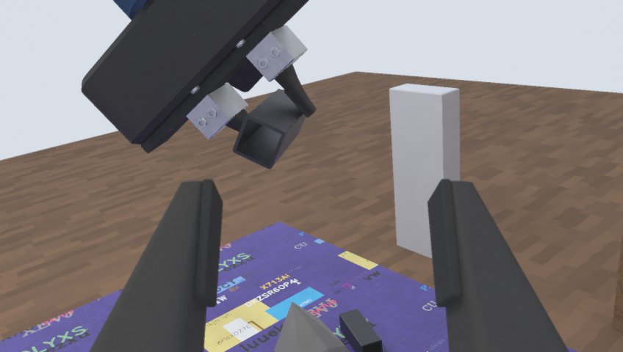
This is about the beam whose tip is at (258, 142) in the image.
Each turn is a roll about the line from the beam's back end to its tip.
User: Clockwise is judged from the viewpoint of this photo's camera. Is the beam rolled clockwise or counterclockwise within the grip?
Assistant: counterclockwise
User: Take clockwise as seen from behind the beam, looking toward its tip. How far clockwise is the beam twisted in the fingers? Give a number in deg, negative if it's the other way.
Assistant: 24
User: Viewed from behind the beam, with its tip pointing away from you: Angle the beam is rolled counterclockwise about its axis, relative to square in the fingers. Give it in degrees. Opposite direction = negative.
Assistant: -24
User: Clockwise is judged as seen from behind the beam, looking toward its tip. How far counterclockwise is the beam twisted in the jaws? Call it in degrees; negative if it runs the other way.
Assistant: -24
